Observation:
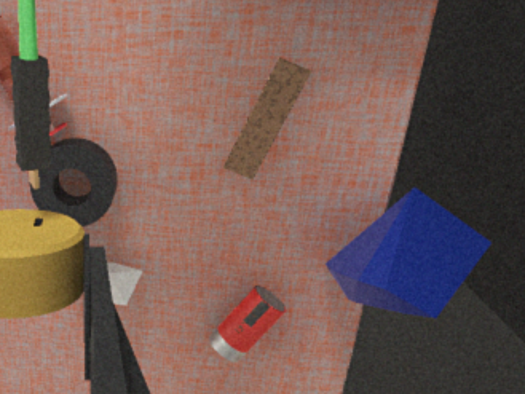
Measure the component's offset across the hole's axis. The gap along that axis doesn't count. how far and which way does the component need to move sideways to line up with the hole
0.7 mm right
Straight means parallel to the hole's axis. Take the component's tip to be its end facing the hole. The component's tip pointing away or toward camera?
away
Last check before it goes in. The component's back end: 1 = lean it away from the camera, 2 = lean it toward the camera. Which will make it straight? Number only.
1
